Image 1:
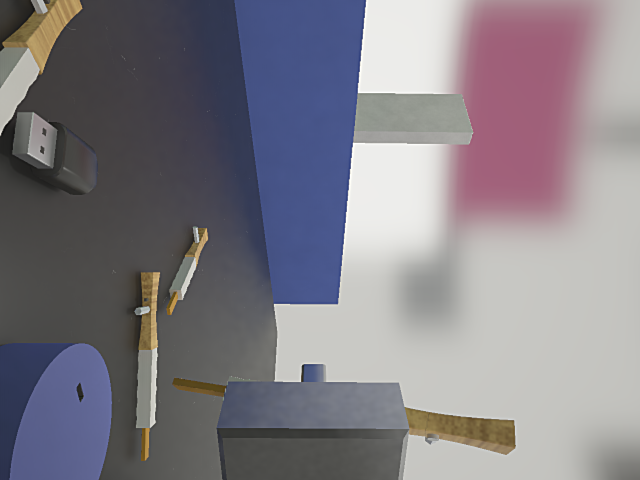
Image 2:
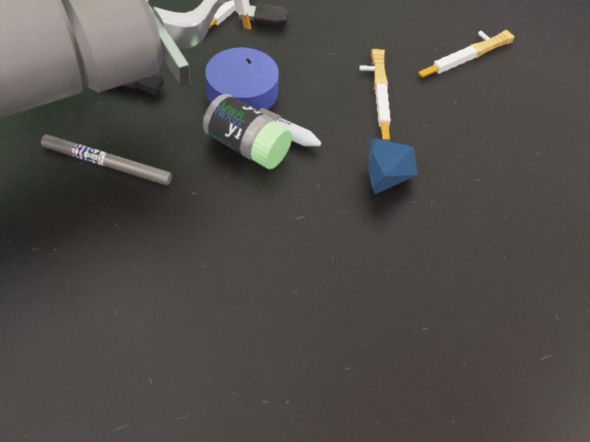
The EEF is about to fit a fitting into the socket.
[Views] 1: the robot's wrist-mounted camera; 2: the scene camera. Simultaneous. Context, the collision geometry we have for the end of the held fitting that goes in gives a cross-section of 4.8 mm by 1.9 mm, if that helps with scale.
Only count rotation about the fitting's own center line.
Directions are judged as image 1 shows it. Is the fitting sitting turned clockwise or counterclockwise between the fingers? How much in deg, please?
Counterclockwise, 30.4 deg
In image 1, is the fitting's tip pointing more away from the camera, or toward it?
Away
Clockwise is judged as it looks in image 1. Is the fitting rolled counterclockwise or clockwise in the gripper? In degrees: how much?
Counterclockwise, 30.4 deg
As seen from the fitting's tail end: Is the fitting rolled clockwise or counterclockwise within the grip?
Counterclockwise
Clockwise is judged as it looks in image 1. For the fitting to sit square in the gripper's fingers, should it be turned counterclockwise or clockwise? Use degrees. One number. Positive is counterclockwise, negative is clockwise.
-30.4
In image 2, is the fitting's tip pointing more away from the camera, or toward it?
Away
